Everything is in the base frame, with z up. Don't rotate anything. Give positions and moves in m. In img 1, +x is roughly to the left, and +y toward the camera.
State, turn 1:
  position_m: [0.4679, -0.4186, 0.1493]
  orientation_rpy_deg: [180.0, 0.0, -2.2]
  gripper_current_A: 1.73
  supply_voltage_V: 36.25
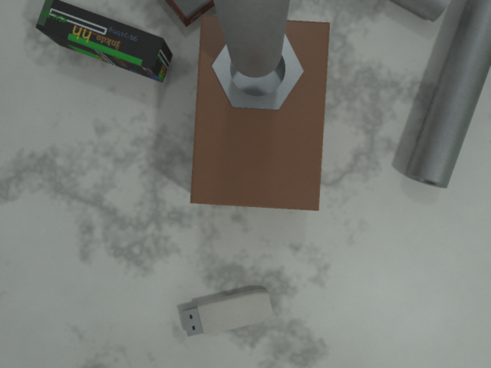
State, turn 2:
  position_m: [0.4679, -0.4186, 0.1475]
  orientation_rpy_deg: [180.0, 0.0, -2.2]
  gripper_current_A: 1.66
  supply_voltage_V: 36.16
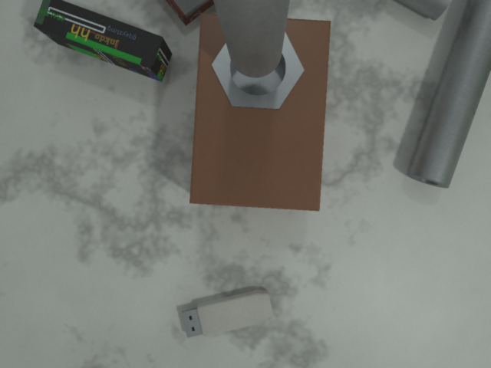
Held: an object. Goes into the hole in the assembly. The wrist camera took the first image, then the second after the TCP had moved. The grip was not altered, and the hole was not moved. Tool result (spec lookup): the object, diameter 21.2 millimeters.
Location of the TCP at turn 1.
[0.4679, -0.4186, 0.1493]
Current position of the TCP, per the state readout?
[0.4679, -0.4186, 0.1475]
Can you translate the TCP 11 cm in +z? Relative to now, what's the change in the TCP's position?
[0.0000, 0.0000, 0.1100]
